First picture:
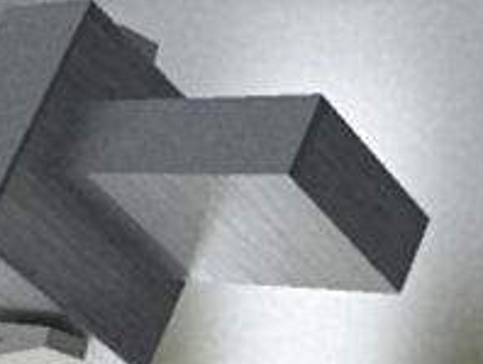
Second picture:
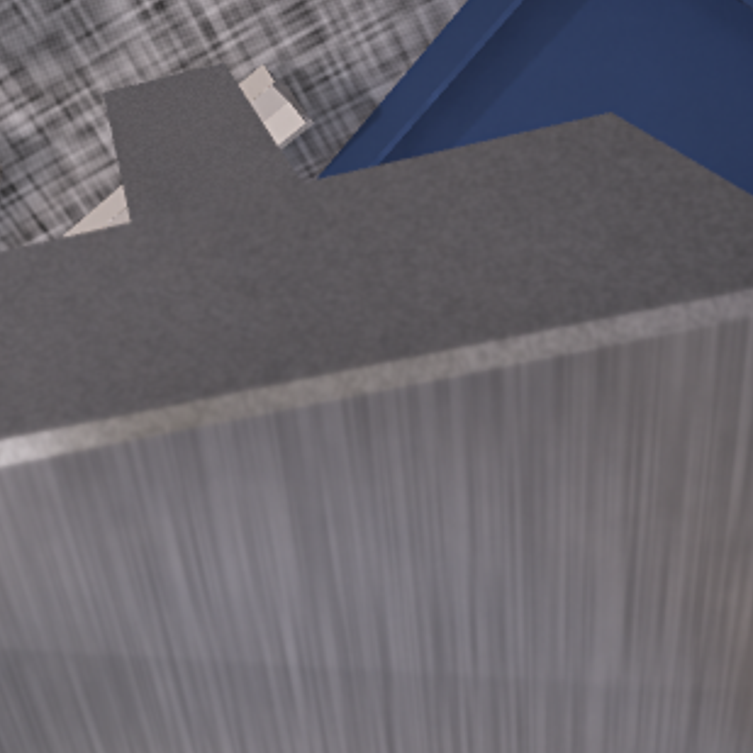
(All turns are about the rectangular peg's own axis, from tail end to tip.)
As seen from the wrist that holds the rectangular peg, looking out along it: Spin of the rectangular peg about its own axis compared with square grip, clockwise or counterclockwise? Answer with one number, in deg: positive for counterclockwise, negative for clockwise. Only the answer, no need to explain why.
15

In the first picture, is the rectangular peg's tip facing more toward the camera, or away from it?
toward

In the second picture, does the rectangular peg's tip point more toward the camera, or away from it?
away
